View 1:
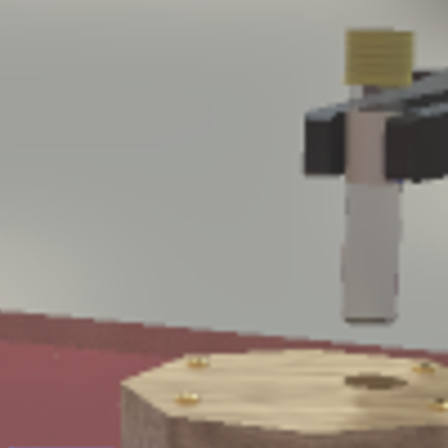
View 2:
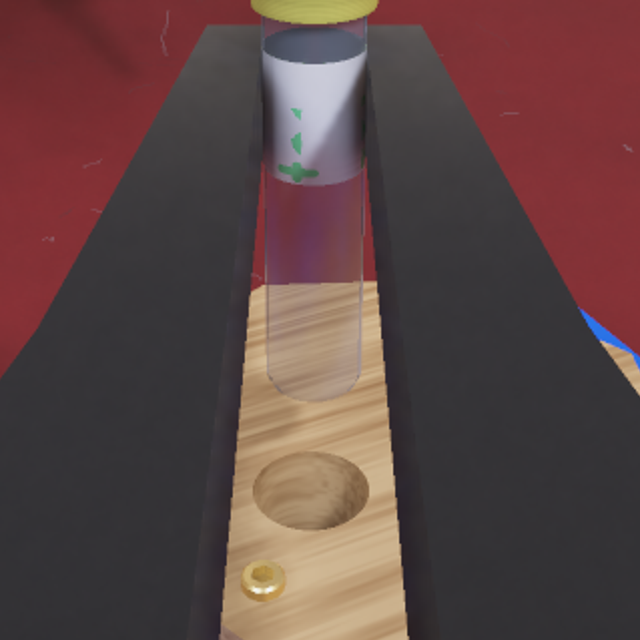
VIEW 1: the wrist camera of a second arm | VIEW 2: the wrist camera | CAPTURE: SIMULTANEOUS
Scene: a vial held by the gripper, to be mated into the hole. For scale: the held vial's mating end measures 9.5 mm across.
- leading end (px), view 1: (368, 321)
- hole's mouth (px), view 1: (374, 381)
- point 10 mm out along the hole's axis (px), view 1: (377, 325)
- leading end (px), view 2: (314, 376)
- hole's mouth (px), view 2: (311, 489)
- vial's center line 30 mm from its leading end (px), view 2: (314, 100)
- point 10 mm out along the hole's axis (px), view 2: (311, 405)
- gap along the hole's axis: 11.2 mm
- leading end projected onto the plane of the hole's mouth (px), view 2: (314, 468)
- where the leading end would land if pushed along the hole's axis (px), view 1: (366, 384)

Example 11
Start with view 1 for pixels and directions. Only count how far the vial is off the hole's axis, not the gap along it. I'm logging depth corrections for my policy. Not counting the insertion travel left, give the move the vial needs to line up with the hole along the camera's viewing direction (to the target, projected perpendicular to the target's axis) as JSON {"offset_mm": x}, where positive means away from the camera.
{"offset_mm": 2.8}

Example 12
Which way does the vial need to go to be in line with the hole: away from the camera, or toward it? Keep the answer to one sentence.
It needs to go away from the camera.
